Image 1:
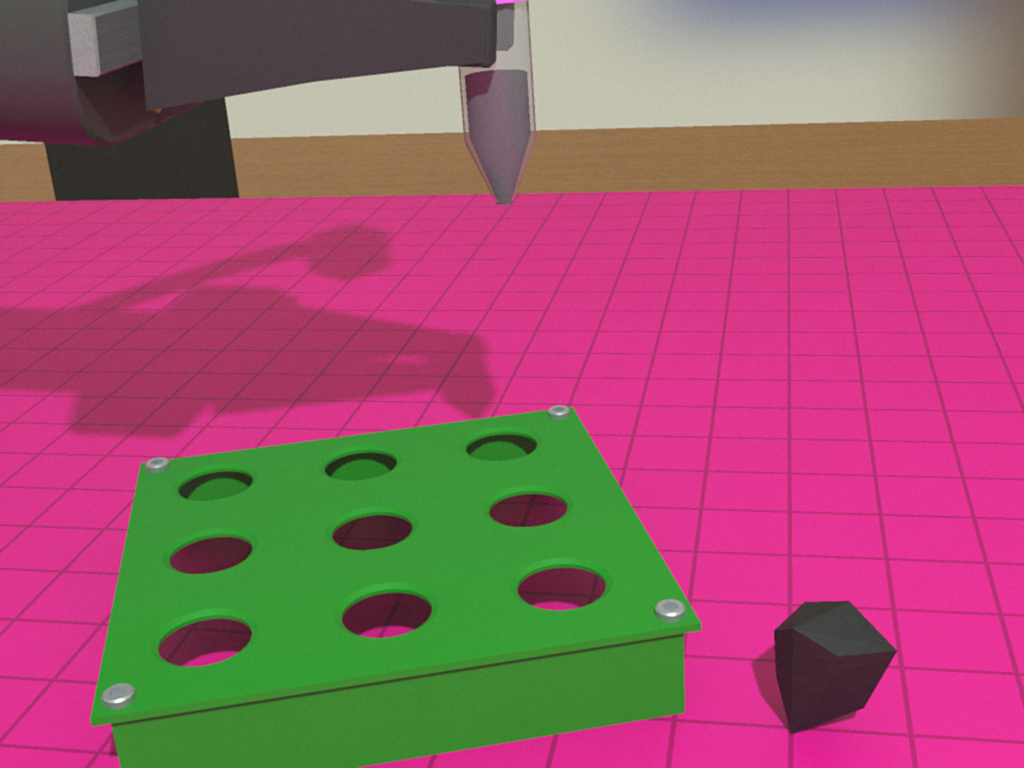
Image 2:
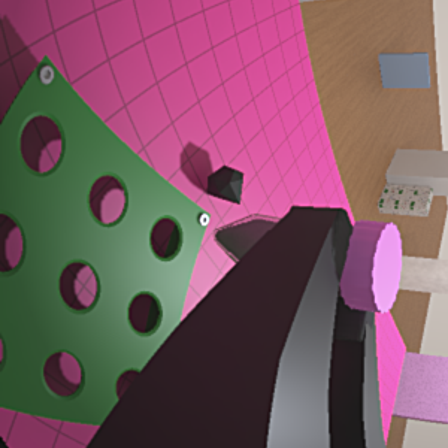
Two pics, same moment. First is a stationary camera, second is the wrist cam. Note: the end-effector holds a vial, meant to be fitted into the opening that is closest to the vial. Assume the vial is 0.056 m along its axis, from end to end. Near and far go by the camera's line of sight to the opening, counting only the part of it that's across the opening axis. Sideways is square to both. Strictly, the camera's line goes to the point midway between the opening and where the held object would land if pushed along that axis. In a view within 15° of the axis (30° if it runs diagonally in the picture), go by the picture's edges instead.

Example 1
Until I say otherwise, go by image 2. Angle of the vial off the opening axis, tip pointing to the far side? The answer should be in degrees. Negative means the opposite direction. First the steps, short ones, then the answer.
If it were straight, the vial would be seen about 45° from end-on
It's seen about 45° from end-on
Its back end leans 45 - 45 = 0°
Final answer: 0

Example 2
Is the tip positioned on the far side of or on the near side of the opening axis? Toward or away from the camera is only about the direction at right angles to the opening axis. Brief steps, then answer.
Image 2: tip at (217, 235), opening at (108, 199)
Image 1: tip at (504, 202), opening at (527, 505)
Let g be the gap along the axis, d the offset away from image 2's camera, and s the offset downward in image 2
s ≈ 0.1 mm
In image 2 it looks 35.7 mm out along the axis: 0.45 g + 0.89 d = 35.7
In image 1 it looks 74.0 mm out along the axis: 0.89 g - 0.42 d - 0.17 s = 74.0
Solving: g = 82.4 mm, d = -1.6 mm
Final answer: near side
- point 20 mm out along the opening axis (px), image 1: (523, 437)
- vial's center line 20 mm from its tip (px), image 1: (499, 120)
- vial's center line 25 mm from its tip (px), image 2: (281, 250)
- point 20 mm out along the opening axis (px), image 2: (127, 206)
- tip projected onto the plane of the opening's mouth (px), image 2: (105, 198)
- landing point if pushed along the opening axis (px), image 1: (524, 503)
